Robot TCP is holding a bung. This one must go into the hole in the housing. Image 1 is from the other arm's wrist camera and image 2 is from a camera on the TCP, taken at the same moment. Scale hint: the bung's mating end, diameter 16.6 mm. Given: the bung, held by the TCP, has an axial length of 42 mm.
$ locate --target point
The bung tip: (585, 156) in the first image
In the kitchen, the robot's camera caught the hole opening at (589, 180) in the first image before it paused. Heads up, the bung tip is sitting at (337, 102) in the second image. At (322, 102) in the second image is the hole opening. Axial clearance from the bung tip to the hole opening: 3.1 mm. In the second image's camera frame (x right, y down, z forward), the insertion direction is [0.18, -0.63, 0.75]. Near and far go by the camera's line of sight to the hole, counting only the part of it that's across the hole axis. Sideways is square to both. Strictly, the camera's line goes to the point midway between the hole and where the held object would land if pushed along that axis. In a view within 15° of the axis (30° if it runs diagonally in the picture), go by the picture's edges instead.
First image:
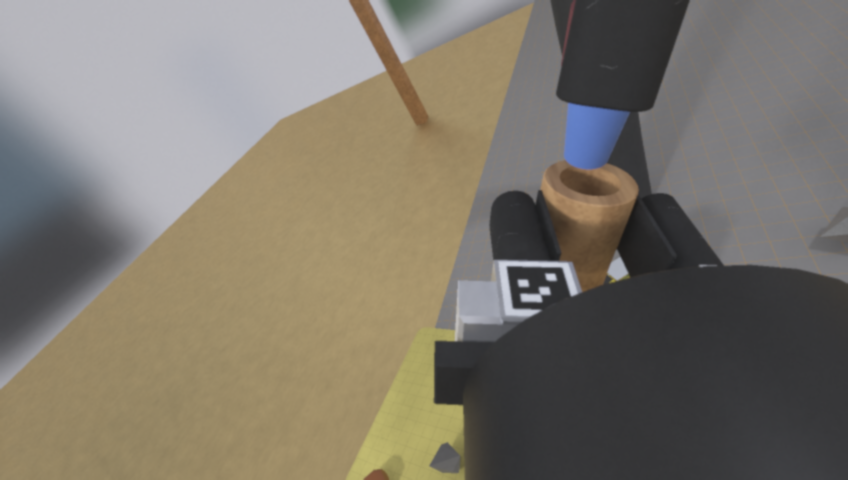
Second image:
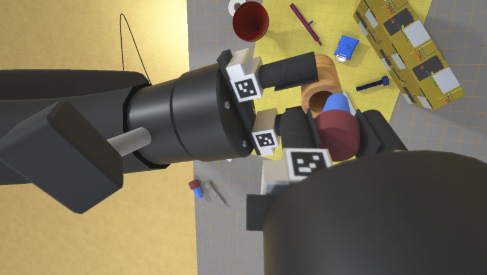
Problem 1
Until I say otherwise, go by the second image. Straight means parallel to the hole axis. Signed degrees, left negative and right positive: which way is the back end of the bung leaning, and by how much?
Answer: -9°
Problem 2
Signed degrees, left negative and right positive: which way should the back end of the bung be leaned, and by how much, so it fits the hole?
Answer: +9°
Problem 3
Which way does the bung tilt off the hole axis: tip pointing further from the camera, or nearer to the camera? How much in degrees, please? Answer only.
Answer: 4° further
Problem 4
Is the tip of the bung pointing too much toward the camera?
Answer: No
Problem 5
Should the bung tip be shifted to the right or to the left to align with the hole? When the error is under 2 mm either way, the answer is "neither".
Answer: Left
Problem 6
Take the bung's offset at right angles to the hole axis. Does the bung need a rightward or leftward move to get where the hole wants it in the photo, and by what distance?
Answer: Leftward, 8.4 mm
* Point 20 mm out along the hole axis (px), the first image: (609, 112)
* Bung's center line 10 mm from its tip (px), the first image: (593, 127)
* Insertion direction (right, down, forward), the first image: [0.01, 0.77, 0.64]
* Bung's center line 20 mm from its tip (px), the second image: (335, 120)
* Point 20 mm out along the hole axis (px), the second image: (325, 120)
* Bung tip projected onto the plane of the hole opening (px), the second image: (336, 100)
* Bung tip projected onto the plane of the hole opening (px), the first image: (583, 165)
